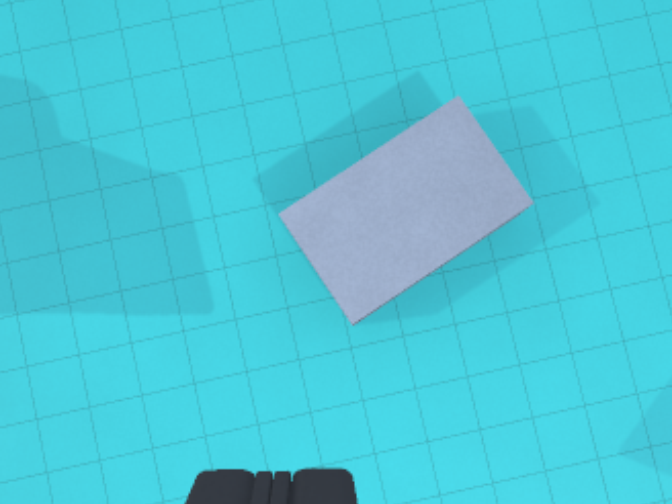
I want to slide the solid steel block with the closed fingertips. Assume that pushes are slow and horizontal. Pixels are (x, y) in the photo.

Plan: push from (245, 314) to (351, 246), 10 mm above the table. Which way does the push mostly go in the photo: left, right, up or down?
right

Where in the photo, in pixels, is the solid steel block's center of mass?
(403, 215)

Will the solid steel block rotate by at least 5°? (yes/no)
no
